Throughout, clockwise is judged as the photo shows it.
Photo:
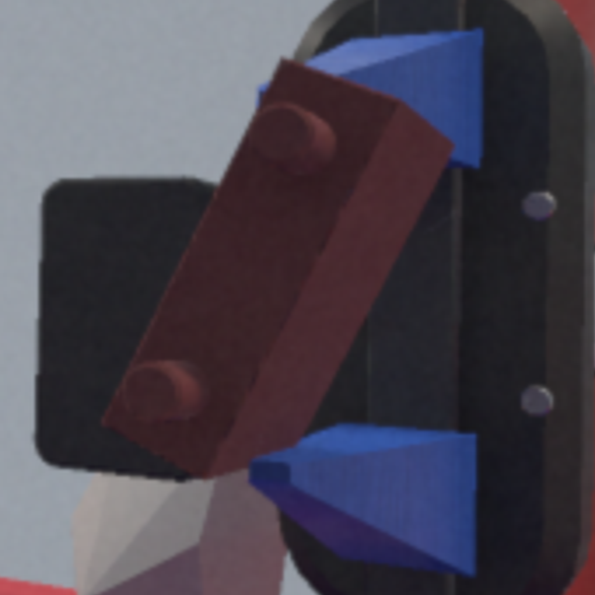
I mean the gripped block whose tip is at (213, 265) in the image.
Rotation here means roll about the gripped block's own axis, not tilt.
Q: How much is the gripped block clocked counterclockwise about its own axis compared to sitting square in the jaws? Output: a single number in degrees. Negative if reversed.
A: -24.3
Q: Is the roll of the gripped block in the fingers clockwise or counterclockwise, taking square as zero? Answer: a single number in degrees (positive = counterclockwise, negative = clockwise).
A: -24.3
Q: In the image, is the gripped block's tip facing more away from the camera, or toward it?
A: Toward
